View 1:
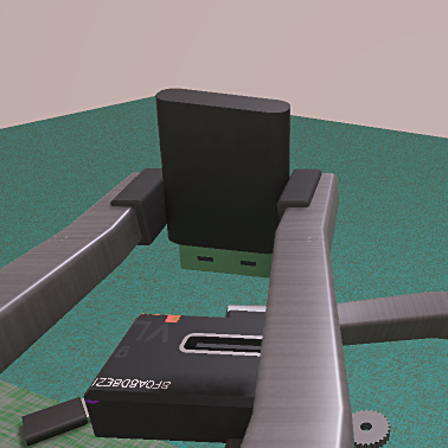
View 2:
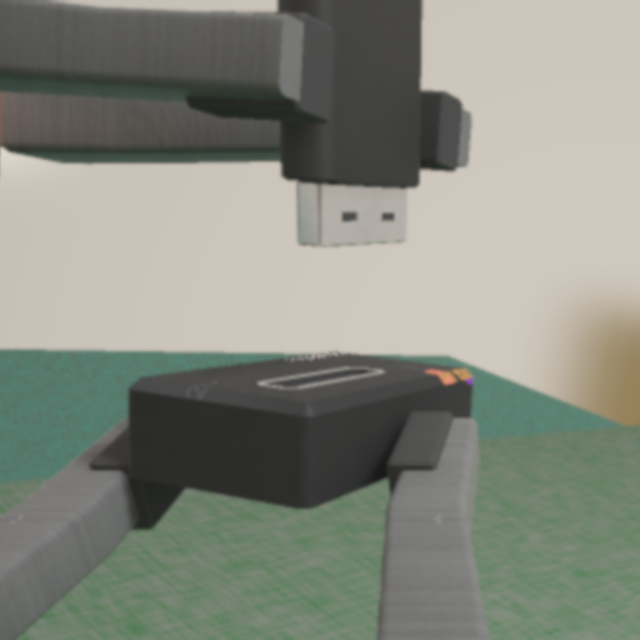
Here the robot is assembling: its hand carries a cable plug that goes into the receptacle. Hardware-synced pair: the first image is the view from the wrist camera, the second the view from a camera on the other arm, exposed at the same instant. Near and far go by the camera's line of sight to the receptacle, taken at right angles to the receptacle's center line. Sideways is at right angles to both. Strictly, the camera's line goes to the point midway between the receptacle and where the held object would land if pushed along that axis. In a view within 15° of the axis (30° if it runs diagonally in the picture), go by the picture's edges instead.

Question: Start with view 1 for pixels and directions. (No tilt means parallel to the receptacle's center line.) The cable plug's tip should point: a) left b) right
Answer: b
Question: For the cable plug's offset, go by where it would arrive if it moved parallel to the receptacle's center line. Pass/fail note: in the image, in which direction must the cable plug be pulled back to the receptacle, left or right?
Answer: Left
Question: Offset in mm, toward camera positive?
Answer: -4.7 mm
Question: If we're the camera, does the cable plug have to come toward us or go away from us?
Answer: toward us
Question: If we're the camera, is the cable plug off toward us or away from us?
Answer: away from us
